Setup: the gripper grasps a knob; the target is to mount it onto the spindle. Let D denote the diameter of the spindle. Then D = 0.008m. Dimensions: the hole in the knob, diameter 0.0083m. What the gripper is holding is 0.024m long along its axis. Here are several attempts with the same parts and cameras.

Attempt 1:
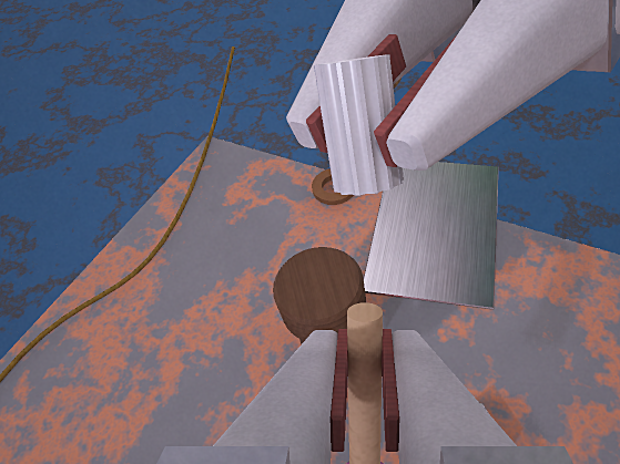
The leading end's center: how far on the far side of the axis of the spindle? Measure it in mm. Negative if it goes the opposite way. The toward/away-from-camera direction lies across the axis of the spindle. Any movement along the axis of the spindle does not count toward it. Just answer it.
-1.8
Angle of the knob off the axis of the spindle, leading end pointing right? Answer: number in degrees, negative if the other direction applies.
8
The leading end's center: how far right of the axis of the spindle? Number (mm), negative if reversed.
0.7
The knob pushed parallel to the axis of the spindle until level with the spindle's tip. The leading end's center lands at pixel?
[368, 316]
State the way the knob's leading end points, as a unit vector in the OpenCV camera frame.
[0.13, 0.94, 0.33]
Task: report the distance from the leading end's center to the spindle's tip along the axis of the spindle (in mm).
30.7 mm

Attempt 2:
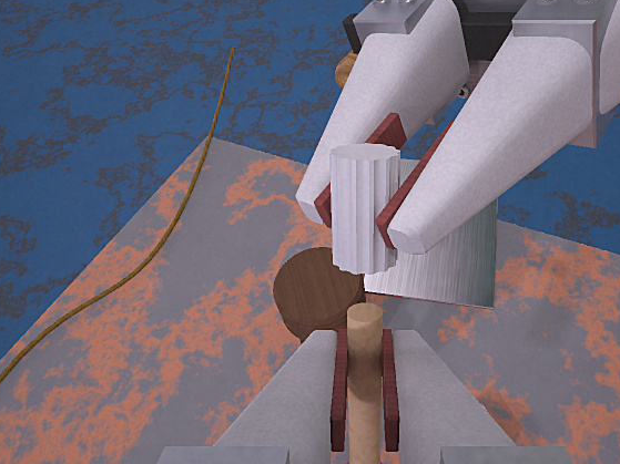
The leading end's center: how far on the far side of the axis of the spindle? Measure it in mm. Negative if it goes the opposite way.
0.0
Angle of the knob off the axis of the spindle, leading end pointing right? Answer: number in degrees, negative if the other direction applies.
0
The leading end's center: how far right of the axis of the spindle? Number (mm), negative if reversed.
0.0
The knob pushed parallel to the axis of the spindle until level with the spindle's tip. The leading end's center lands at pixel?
[364, 312]
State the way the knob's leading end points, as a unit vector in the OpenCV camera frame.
[0.00, 0.93, 0.37]
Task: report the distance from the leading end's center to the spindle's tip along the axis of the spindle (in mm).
13.2 mm

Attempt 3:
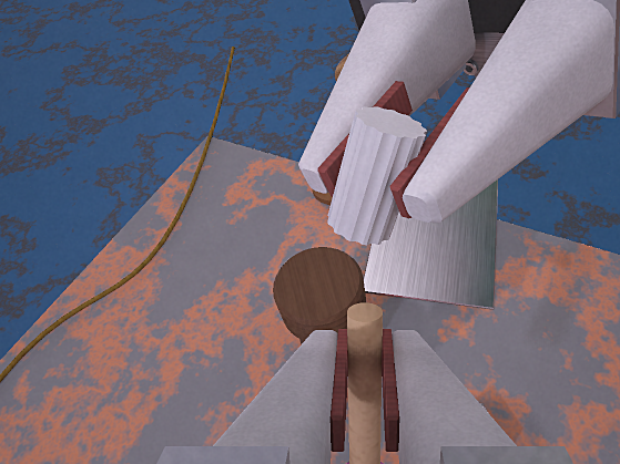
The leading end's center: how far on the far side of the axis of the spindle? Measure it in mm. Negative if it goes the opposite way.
1.2
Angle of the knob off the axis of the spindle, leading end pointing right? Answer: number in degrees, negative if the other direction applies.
-15
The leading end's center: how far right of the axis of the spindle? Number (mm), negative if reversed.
-1.1
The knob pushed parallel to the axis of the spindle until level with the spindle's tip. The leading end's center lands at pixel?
[359, 309]
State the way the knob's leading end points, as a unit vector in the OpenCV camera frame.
[-0.26, 0.82, 0.51]
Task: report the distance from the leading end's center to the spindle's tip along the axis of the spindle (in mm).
20.7 mm

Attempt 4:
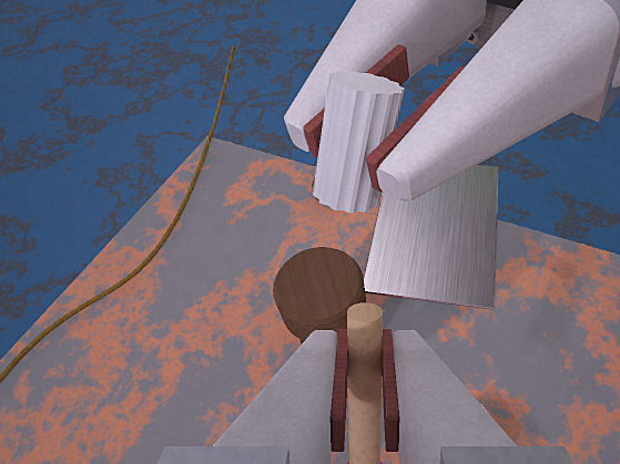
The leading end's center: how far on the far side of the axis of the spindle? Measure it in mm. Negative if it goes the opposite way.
1.3
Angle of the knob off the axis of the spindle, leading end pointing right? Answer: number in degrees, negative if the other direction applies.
-10
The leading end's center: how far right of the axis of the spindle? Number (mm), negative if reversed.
-3.8
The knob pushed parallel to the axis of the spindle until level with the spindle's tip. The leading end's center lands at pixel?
[348, 309]
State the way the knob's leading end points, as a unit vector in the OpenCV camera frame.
[-0.18, 0.85, 0.49]
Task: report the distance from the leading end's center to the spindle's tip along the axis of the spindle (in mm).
27.2 mm

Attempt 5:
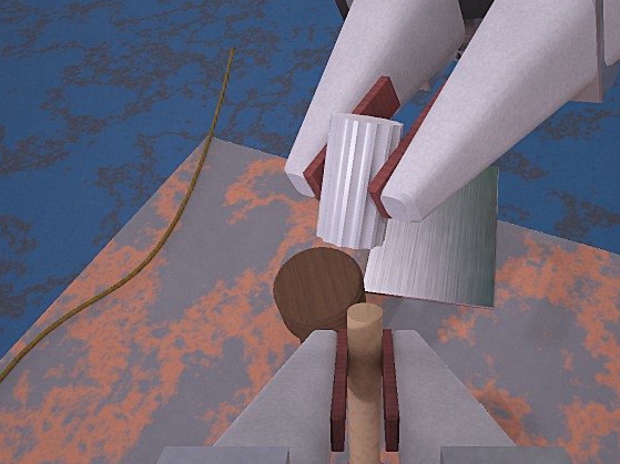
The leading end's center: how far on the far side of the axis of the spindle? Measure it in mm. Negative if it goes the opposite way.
-3.6
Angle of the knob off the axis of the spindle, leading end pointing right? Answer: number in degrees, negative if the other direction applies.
-8
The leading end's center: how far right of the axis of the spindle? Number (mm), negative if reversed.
-3.0
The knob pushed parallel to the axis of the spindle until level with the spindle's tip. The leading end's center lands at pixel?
[351, 321]
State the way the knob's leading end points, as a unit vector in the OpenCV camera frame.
[-0.15, 0.95, 0.29]
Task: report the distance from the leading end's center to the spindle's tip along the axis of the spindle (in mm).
20.2 mm

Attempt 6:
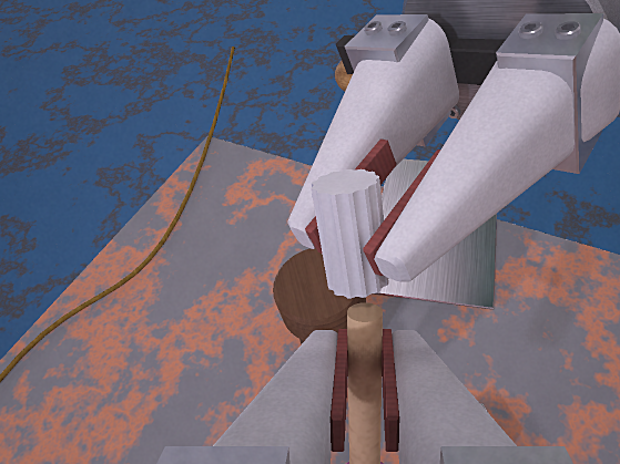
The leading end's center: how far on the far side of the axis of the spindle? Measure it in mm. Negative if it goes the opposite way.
1.8
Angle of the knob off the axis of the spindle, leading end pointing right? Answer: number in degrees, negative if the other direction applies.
7
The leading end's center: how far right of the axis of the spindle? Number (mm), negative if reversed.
-1.3
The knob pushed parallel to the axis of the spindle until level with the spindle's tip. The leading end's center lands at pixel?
[359, 307]
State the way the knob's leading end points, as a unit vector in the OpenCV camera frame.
[0.12, 0.90, 0.43]
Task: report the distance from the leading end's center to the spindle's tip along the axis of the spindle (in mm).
7.1 mm

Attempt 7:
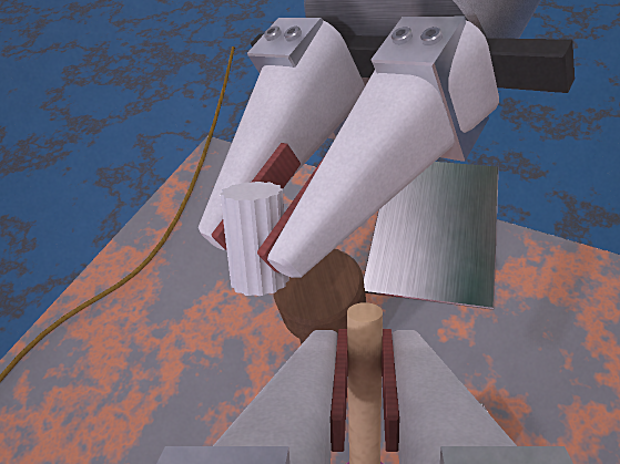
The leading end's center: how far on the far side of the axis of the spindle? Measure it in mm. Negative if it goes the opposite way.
15.7
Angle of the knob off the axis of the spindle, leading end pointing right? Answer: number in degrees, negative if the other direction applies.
0
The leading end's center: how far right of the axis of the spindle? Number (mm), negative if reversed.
-24.1
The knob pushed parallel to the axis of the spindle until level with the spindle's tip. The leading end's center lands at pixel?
[260, 284]
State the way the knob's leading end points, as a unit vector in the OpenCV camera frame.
[0.00, 0.93, 0.37]
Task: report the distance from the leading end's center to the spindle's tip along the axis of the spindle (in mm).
0.8 mm

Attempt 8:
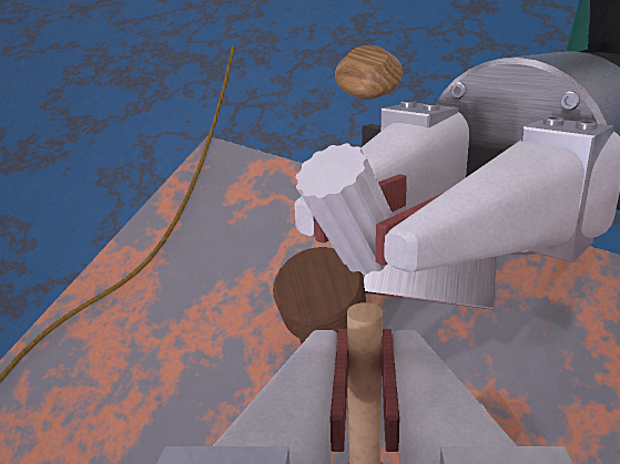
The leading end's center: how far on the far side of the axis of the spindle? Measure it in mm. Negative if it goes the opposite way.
1.6
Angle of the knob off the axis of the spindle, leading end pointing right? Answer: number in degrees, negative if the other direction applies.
19
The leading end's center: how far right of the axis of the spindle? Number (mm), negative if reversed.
1.5
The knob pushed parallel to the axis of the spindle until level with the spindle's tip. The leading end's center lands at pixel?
[371, 308]
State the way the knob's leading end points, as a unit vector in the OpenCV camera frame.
[0.33, 0.64, 0.70]
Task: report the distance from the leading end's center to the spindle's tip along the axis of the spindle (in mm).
15.3 mm
